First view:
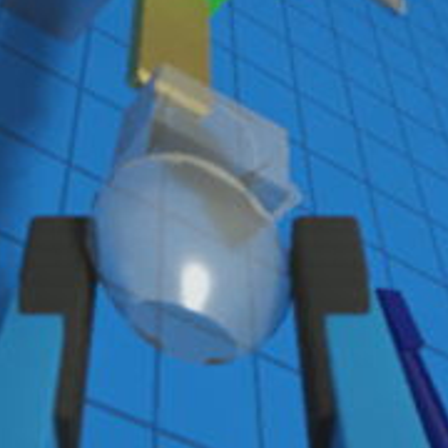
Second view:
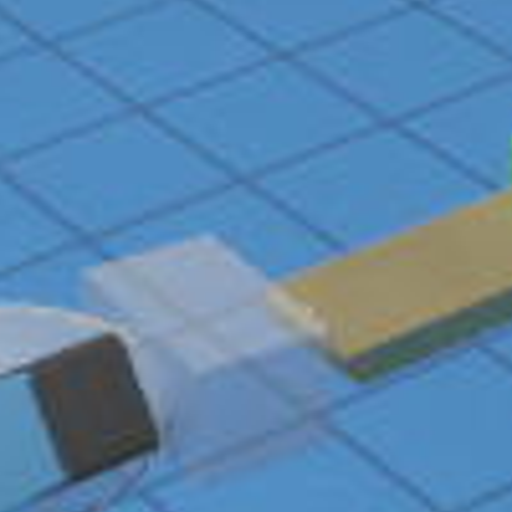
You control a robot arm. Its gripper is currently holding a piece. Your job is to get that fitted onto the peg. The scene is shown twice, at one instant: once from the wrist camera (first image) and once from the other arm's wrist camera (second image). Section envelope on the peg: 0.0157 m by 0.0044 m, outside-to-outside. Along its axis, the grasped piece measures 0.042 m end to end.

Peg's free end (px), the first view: (168, 101)
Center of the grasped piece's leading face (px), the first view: (205, 123)
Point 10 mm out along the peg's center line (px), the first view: (167, 142)
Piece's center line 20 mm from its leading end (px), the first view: (196, 208)
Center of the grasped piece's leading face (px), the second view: (269, 337)
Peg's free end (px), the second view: (306, 338)
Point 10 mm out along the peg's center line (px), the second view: (226, 371)
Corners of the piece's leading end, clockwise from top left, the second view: (207, 230), (330, 325), (334, 449), (215, 348)
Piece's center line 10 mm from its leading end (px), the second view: (181, 364)
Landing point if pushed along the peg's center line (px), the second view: (329, 312)
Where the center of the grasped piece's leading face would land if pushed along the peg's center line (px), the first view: (204, 94)
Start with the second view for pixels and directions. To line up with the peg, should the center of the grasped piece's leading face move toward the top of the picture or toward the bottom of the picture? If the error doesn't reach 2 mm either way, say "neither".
neither
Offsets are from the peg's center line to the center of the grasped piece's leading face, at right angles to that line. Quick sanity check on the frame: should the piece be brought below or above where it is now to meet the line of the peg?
Below
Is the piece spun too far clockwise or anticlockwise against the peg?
anticlockwise
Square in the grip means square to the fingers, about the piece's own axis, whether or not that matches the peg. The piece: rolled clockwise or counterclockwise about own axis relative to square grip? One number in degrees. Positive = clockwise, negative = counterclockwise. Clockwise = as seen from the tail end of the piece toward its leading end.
31
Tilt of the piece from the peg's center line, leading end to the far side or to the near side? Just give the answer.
Near side
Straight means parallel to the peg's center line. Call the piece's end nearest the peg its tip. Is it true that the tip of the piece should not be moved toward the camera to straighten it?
Yes
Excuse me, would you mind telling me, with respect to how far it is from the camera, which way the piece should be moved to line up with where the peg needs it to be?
Farther from the camera
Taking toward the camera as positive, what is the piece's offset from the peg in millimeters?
6 mm
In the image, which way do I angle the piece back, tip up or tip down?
Tip up
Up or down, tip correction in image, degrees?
Up 5°
